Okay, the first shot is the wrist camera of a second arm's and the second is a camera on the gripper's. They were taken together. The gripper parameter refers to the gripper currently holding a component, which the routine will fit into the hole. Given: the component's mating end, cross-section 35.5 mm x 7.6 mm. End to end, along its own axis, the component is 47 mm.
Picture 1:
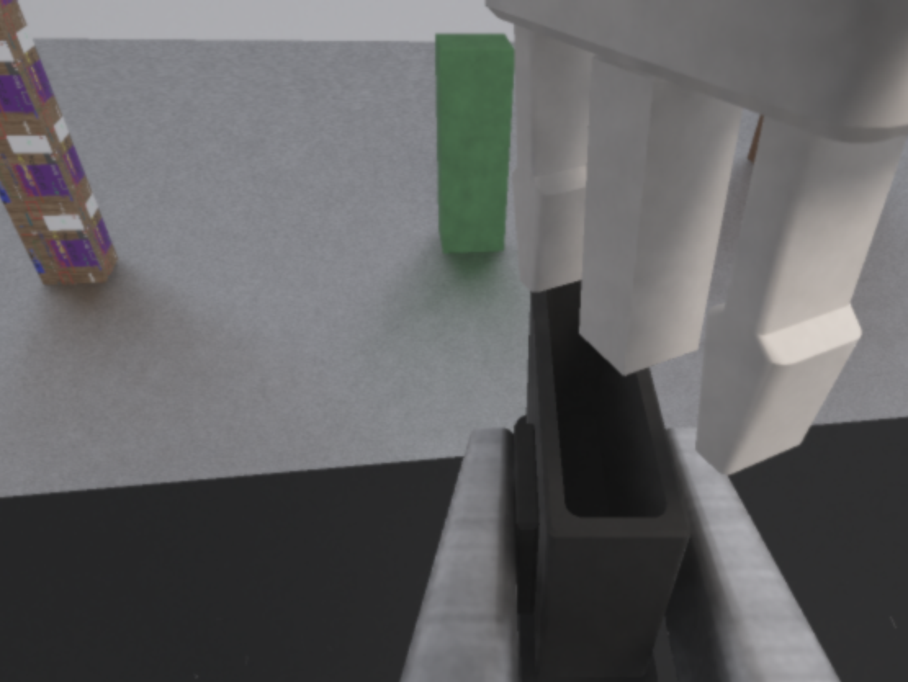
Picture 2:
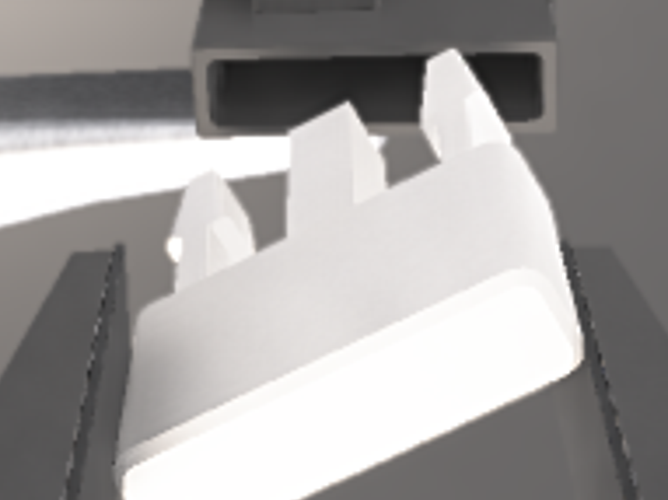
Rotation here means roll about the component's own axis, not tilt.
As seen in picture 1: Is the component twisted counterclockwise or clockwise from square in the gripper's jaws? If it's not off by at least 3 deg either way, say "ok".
counterclockwise
